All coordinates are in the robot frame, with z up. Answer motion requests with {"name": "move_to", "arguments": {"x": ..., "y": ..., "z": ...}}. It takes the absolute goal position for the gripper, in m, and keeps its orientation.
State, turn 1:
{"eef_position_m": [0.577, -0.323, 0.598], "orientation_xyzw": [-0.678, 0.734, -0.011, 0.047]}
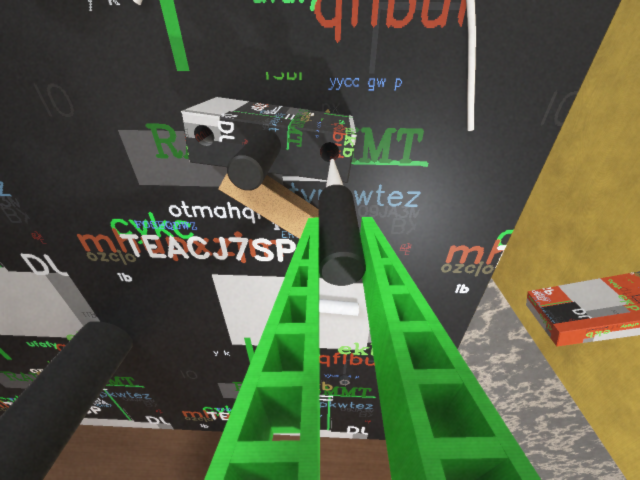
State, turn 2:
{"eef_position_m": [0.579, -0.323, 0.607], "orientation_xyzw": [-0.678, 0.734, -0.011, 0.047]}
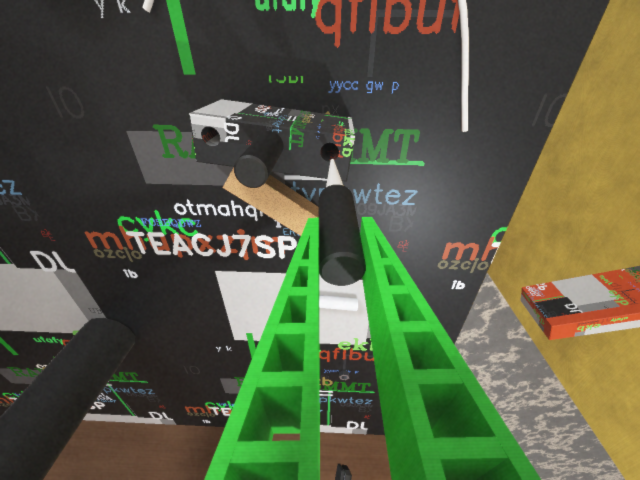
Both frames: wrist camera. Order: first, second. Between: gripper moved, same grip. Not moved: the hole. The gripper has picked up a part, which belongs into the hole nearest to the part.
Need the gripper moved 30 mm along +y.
{"name": "move_to", "arguments": {"x": 0.579, "y": -0.293, "z": 0.607}}
